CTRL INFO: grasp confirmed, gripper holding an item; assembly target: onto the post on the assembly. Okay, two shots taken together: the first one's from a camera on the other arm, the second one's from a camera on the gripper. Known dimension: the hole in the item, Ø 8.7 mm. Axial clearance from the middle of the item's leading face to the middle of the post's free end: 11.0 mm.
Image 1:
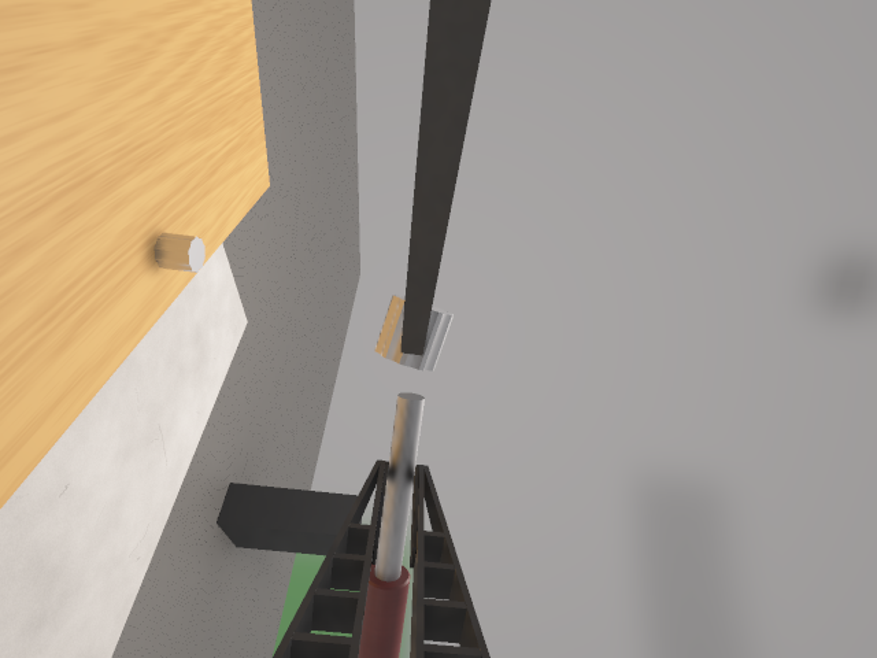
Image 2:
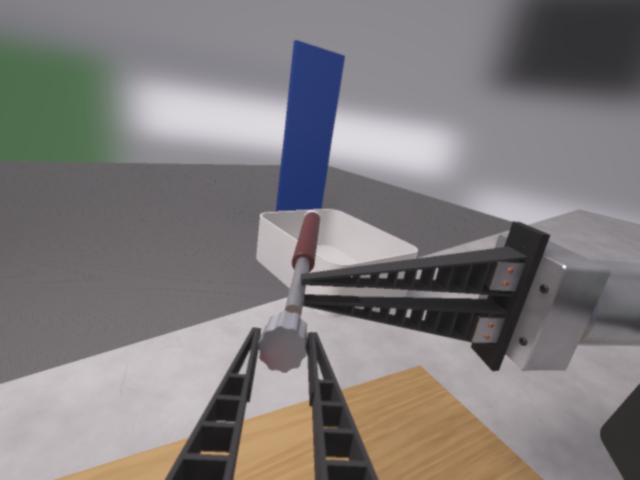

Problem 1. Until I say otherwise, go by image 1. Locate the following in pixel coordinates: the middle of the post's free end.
[411, 396]

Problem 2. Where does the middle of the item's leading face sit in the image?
[404, 359]

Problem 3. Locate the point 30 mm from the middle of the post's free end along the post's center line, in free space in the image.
[424, 299]

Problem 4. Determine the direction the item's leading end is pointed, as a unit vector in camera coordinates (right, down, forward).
[-0.33, 0.94, 0.11]

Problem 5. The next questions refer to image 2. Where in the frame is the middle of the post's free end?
[292, 312]

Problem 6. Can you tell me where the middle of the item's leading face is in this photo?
[286, 331]

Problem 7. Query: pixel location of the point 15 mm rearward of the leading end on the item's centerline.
[282, 346]

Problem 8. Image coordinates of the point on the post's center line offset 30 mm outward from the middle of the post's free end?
[284, 352]

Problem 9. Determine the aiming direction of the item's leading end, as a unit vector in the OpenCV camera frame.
[0.01, -0.15, 0.99]

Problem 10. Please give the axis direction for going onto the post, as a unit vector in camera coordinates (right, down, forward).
[0.04, -0.33, 0.94]

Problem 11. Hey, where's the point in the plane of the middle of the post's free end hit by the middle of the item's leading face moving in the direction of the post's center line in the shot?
[289, 318]

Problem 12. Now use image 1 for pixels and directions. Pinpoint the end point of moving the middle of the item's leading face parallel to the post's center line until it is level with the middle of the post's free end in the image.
[400, 394]

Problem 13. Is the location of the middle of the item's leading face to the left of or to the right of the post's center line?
left

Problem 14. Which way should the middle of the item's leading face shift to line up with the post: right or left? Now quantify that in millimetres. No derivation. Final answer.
right, 3.4 mm

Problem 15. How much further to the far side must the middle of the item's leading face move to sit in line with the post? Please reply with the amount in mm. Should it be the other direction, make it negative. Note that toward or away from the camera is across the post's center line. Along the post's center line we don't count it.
-1.2

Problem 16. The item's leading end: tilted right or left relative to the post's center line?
left
